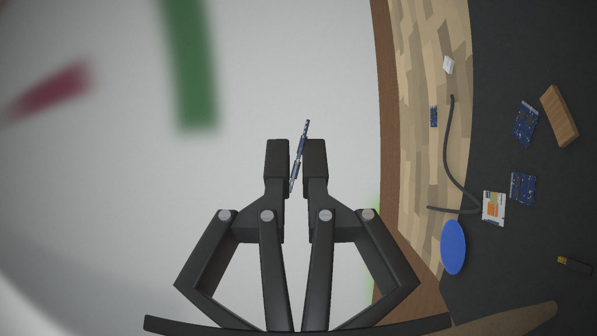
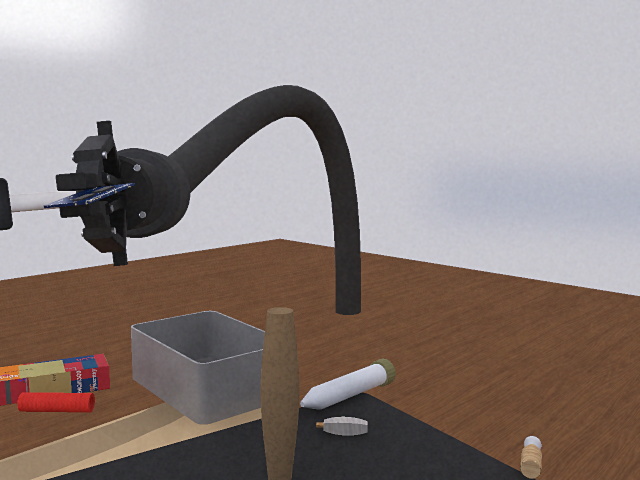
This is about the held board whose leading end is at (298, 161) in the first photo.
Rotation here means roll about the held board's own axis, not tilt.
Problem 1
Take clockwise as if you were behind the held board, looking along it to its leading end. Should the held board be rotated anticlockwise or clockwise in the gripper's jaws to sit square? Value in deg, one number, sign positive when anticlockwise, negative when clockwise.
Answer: 15
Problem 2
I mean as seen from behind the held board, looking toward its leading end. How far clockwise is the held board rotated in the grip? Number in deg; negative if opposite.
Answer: 15
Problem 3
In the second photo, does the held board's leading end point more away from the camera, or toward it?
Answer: toward
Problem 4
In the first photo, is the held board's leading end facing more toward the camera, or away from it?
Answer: away
